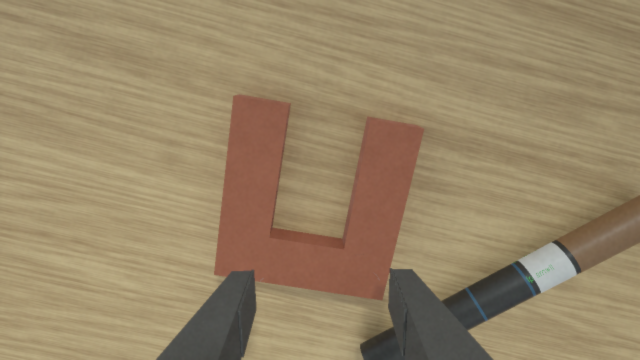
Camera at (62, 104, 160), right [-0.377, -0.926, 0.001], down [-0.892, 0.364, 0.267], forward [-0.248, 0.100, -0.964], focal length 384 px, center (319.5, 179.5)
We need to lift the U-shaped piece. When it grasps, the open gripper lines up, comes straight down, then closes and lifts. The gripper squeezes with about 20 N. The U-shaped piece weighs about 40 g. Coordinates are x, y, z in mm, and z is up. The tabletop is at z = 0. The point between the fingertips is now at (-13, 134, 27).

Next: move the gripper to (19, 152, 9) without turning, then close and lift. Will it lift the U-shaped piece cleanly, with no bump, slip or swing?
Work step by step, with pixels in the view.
Open fingertips: (191, 217) and (315, 216)
Their height above the table: 9 mm
Way in: clear.
The fingers overlap it by 3 mm from their tips.
Width at the pads: 24 mm
Once gripped, the pads press on it about 5° from head-on.
Weight: about 40 g
Center of mass: (311, 211), 27 mm horizontally from the middle of where it's gripped
The pads can hold that.
Answer: Yes.

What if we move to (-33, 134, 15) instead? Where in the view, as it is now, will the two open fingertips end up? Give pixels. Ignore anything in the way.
(278, 312) and (399, 311)

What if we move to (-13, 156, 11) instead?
(216, 286) and (335, 284)

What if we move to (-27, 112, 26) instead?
(322, 298) and (454, 297)
